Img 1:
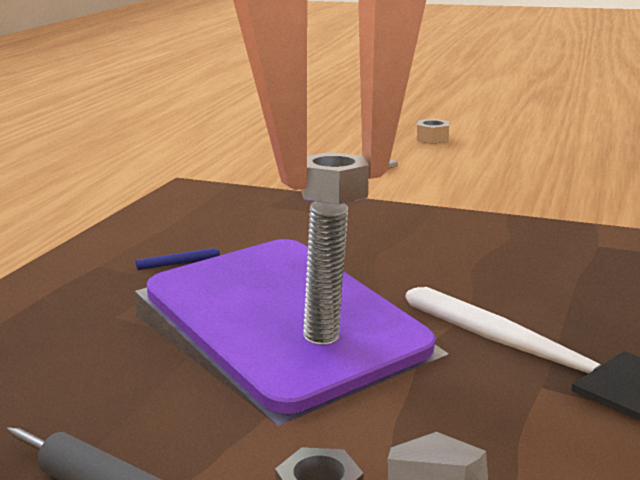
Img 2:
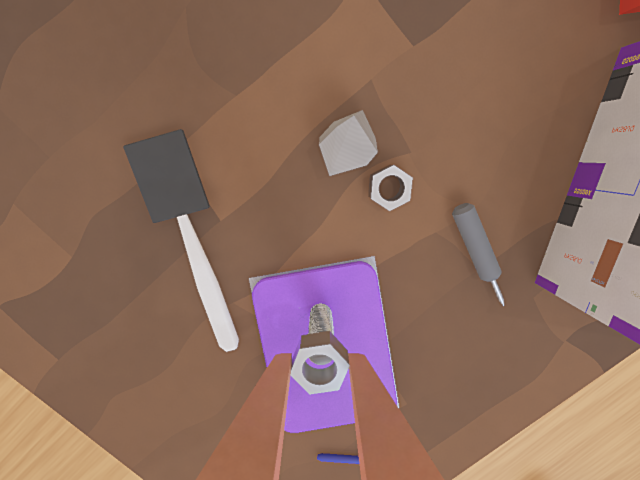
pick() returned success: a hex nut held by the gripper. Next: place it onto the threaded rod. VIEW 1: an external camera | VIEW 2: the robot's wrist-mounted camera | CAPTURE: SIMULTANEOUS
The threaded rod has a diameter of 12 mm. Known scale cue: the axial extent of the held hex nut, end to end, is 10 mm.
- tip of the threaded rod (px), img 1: [329, 206]
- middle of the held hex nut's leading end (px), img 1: [333, 193]
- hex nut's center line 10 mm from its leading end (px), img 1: [333, 161]
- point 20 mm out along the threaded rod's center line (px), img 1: [333, 144]
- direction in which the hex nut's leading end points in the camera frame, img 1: [-0.01, 0.94, 0.33]
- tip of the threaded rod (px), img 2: [321, 352]
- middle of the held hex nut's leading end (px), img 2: [319, 354]
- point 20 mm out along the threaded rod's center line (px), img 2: [321, 377]
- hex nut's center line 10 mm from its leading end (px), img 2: [319, 369]
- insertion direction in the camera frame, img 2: [0.00, -0.13, 0.99]
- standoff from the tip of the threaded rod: 4.6 mm
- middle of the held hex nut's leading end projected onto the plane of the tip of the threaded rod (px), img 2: [319, 349]
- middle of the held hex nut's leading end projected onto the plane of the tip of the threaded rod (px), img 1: [332, 207]
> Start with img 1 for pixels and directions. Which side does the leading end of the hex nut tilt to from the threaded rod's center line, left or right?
right
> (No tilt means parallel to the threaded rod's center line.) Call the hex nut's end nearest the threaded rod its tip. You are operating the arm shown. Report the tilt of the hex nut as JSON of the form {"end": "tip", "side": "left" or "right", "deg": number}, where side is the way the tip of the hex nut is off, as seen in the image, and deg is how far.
{"end": "tip", "side": "right", "deg": 3}
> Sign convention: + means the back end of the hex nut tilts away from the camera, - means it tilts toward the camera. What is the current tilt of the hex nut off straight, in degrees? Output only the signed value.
+7
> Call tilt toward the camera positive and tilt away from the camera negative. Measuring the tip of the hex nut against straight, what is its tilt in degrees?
+7°
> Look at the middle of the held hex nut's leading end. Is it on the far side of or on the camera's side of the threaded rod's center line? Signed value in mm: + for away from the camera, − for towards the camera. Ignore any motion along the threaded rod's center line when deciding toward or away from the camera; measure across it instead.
-0.9
